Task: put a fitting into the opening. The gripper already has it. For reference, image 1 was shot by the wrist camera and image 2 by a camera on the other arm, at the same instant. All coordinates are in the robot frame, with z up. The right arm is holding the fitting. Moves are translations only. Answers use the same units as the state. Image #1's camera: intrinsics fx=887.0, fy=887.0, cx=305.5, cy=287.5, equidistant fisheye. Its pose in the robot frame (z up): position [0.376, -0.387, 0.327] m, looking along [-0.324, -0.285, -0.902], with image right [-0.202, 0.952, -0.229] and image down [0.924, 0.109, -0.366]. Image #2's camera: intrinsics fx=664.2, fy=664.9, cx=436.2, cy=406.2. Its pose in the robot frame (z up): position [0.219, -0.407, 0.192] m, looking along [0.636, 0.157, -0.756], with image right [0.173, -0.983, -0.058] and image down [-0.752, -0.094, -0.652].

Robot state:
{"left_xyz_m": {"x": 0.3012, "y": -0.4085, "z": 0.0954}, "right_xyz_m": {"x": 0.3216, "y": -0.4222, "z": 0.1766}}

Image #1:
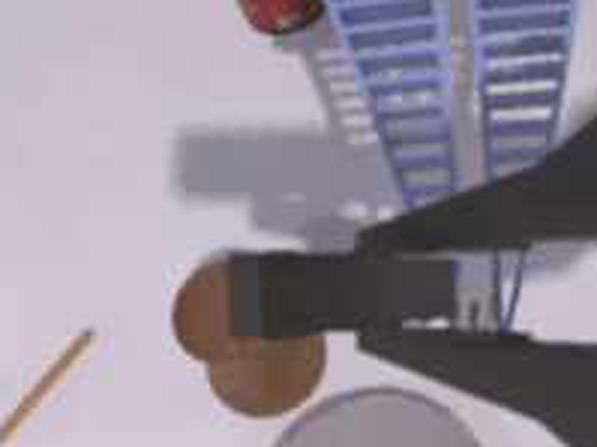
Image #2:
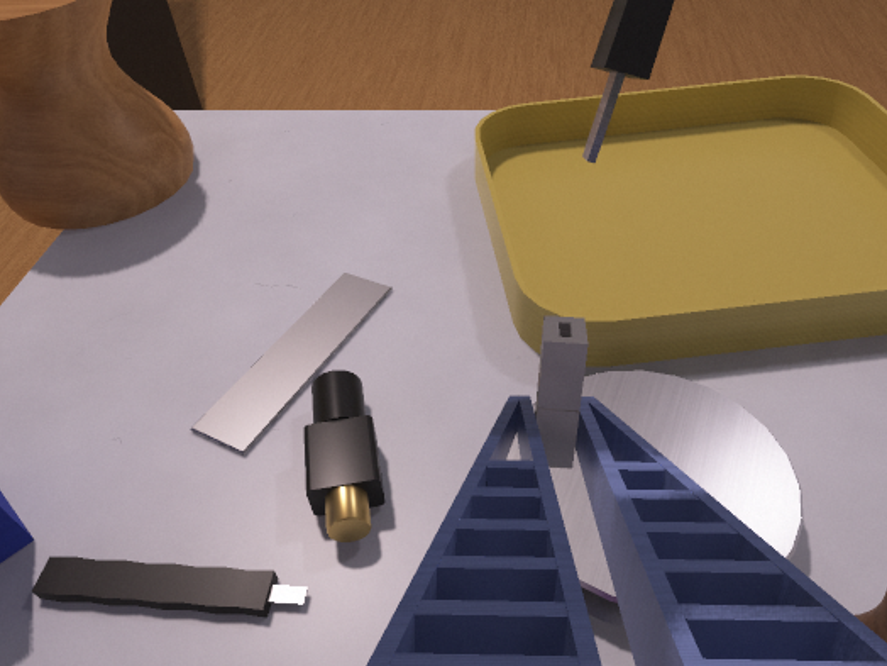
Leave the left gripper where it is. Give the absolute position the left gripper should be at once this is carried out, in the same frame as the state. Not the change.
{"x": 0.3012, "y": -0.4085, "z": 0.0954}
